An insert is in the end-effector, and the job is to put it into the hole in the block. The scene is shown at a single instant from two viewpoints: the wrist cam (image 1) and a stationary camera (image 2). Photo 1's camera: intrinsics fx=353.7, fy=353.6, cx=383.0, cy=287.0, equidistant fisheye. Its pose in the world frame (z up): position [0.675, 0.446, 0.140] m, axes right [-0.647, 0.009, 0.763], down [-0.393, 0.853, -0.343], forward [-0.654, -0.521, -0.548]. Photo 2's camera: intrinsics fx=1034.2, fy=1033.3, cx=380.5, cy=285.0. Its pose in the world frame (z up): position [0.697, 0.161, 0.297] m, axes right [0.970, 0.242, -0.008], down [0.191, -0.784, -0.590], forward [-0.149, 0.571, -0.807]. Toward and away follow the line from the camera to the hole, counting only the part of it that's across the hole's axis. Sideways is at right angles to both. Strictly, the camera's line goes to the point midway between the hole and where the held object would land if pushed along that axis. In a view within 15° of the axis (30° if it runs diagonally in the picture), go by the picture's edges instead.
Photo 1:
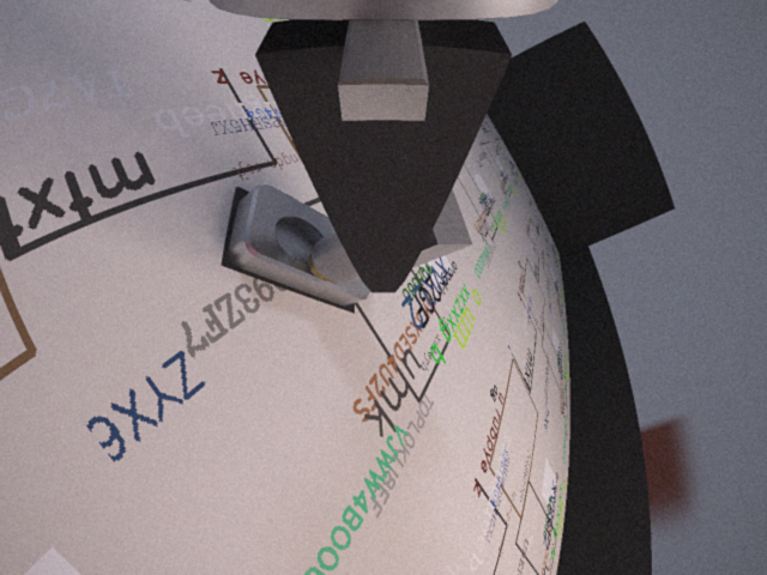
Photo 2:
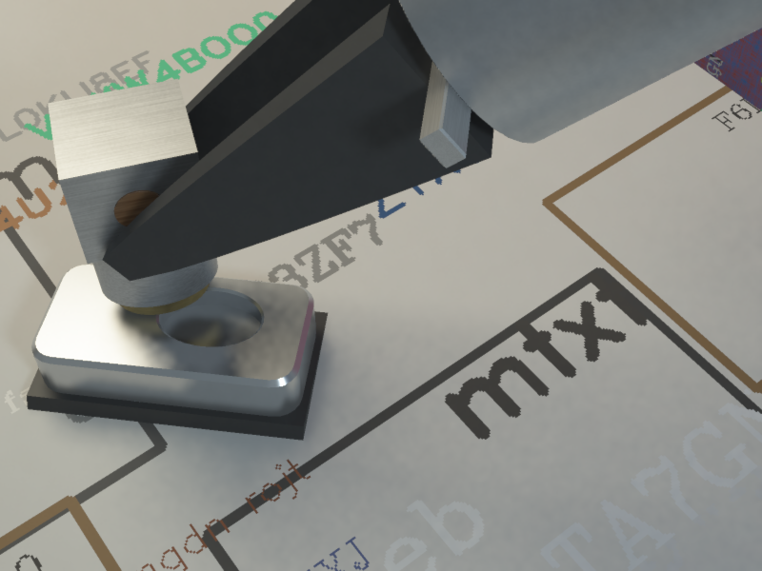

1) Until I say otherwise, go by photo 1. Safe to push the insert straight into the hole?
No. Roll the insert 24° clockwise, as seen from its back end. Shift the insert 17 mm up in the image and 8 mm closer to the camera. Then slide it straight in.

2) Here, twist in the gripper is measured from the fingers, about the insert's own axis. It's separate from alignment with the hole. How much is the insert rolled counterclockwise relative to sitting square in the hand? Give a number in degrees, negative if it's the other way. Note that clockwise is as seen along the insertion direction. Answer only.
24

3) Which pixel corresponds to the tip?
[328, 264]

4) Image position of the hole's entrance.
[302, 240]

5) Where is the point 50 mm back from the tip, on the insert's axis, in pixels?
[404, 227]

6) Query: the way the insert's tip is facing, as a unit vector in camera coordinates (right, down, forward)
[-0.77, 0.29, 0.57]

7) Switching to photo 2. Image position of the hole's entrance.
[210, 316]

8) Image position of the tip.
[163, 290]

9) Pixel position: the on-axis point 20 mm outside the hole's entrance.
[202, 275]

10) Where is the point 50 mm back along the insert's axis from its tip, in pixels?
[135, 182]

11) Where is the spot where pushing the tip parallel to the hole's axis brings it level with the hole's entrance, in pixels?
[164, 293]

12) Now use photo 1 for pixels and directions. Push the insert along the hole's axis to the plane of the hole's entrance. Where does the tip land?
[326, 265]

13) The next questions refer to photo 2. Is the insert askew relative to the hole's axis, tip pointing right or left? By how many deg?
Right, 1°

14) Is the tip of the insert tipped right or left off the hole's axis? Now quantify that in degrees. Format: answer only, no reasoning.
Right, 1°

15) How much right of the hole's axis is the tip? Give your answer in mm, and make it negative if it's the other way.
-13

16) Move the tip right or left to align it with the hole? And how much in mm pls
Right, 13 mm

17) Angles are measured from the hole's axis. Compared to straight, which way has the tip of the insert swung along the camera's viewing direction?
Away from the camera
